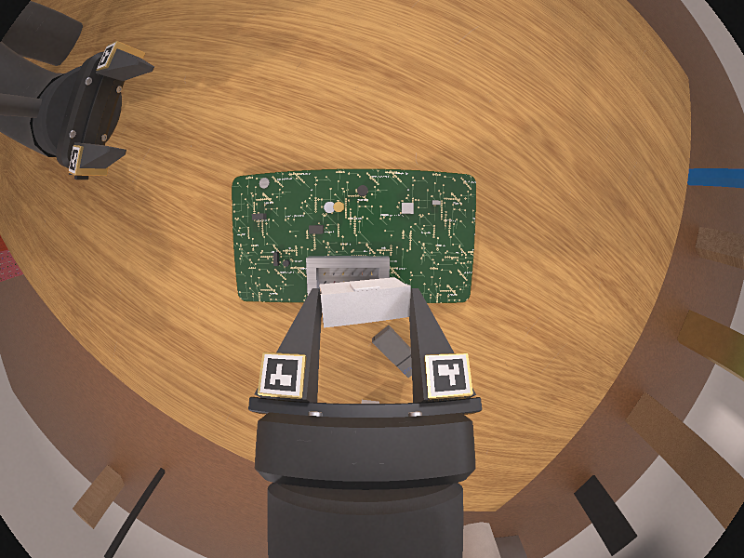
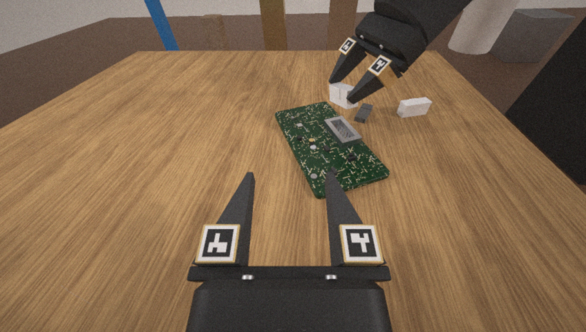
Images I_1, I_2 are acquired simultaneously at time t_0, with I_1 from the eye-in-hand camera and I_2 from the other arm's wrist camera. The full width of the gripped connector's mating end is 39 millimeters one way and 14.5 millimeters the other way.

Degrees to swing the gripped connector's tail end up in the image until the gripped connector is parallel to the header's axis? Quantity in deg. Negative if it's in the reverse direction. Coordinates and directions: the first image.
-0.4
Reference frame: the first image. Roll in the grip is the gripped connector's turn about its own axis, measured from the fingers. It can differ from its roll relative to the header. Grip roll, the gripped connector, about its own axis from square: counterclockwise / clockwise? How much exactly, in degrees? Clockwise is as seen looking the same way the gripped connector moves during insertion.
2.5° counterclockwise
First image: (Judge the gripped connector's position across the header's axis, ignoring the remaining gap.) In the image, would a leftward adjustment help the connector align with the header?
Yes
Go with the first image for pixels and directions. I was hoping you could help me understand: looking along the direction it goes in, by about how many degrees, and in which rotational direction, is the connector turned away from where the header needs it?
2.4° counterclockwise
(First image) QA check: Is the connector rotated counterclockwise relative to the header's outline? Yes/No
Yes
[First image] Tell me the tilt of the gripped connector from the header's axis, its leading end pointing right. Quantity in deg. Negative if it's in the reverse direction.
-13.4
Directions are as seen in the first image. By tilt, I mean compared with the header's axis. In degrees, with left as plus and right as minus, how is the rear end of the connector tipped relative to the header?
-13.4°
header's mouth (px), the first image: [347, 279]
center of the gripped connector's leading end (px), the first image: [358, 294]
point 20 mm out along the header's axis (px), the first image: [345, 288]
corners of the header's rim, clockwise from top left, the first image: [316, 267], [379, 268], [379, 291], [316, 291]
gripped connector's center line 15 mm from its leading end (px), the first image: [365, 303]
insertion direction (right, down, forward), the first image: [-0.01, -0.23, 0.97]
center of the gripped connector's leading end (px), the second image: [342, 103]
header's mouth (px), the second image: [342, 128]
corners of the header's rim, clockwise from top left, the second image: [330, 121], [340, 118], [355, 135], [344, 138]
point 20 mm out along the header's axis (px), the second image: [344, 115]
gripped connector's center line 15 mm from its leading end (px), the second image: [343, 91]
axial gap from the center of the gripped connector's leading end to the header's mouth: 31 mm
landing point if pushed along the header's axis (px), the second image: [339, 124]
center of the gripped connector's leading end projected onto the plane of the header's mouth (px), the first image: [359, 280]
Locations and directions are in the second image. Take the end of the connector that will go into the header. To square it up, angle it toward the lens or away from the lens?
Away from the lens
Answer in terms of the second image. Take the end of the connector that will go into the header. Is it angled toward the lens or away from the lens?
Toward the lens
